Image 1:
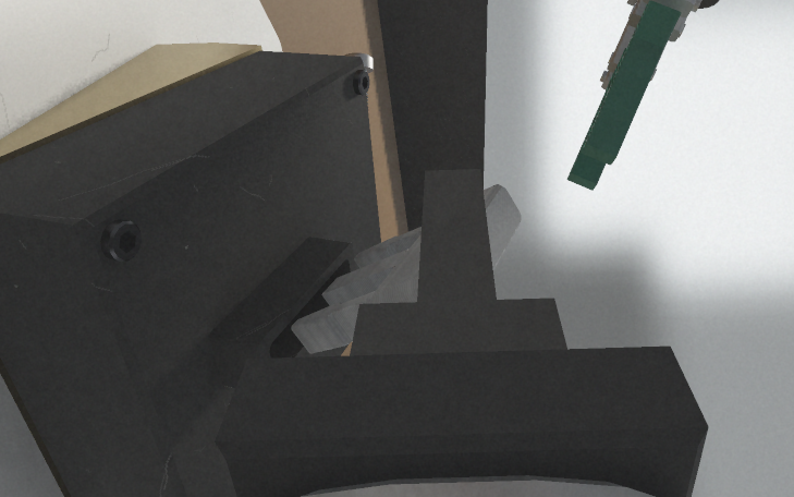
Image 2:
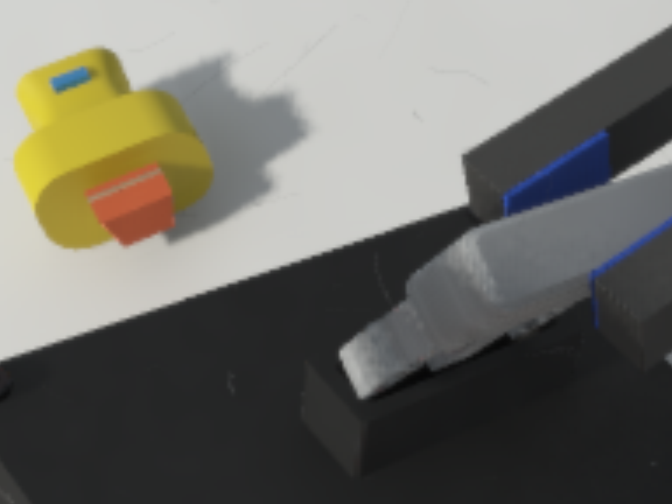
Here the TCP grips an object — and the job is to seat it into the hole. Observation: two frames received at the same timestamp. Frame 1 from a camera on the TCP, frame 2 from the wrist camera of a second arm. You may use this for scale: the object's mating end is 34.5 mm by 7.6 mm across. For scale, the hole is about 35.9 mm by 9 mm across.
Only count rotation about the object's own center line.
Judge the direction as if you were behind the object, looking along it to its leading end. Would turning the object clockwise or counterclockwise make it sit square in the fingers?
clockwise

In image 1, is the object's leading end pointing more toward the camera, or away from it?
away

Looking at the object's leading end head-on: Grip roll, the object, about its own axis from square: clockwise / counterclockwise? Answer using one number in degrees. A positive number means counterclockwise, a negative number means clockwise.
-2

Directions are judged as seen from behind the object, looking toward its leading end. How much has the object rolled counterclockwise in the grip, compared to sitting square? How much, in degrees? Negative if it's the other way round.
2
